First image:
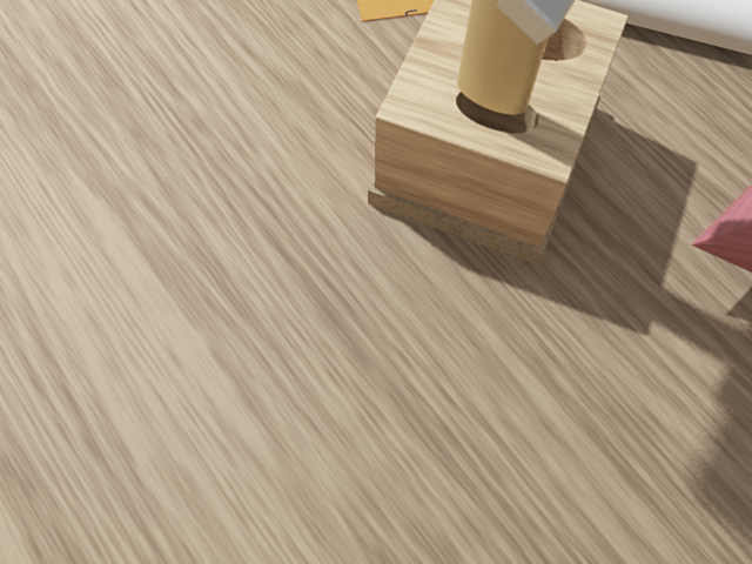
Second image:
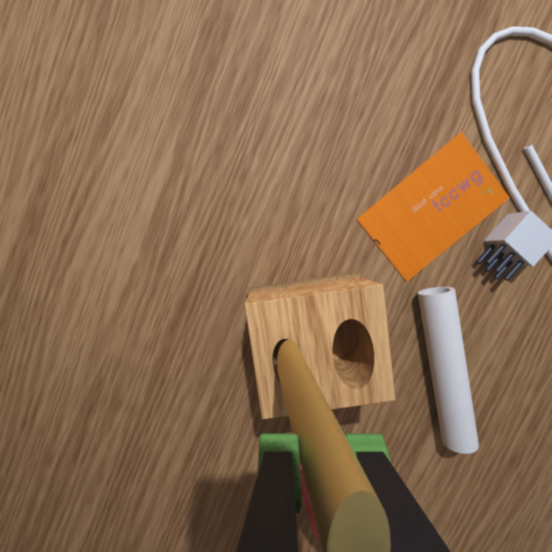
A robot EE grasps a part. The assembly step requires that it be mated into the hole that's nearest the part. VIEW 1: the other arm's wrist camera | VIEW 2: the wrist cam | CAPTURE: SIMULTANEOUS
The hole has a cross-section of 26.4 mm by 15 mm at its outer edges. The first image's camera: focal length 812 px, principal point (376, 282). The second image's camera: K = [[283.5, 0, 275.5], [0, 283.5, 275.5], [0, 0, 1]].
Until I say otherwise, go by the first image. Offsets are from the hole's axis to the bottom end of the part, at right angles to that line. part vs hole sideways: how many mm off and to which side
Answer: 2.5 mm, left

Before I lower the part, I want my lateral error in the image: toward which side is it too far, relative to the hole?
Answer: The left.

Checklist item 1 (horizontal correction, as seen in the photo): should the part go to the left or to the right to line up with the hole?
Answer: Right

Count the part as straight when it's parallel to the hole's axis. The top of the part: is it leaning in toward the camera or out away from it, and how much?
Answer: Out away from the camera, 5 degrees

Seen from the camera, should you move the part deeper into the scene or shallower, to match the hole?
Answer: Shallower

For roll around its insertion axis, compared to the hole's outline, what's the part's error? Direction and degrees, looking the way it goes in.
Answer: Clockwise 8°

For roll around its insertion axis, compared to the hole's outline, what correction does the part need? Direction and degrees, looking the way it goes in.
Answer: Counterclockwise 8°

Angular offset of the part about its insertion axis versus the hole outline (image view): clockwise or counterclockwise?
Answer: clockwise
